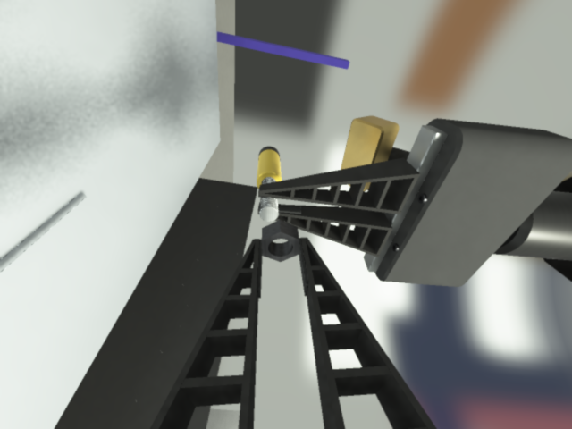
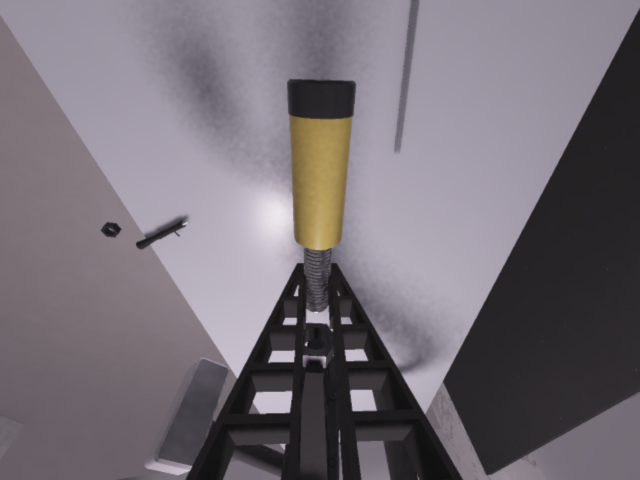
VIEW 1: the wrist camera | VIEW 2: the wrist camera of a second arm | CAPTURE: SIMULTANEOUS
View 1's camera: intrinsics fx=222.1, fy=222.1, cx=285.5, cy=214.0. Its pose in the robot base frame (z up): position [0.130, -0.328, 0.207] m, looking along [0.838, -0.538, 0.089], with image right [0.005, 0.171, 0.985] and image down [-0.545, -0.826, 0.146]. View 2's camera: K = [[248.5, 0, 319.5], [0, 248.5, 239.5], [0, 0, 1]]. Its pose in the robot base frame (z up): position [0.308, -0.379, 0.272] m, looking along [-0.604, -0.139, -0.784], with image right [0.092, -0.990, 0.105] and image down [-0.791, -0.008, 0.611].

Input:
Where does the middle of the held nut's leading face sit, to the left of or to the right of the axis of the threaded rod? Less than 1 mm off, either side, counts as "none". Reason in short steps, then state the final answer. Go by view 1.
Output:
Leading end at [279, 234], threaded rod at [268, 214]
Gap along the axis ≈ 15.3 mm
Pushed straight on, it lands at [278, 214]
Its miss has a component of 9.9 px to the right
Scale that way ≈ 1.93 px/mm
Offset = 9.9 / 1.93 = 5.1 mm
Answer: right
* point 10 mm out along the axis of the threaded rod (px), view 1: [268, 227]
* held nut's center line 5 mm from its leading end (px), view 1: [280, 242]
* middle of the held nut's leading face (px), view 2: [315, 338]
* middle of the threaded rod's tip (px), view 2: [316, 304]
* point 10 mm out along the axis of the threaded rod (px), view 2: [315, 320]
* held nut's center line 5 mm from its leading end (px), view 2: [315, 345]
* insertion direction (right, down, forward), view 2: [0.02, -0.83, -0.55]
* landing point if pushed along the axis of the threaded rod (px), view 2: [316, 314]

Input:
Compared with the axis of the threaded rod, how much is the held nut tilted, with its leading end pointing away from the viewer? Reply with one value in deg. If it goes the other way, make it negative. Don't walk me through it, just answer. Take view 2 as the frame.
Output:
0
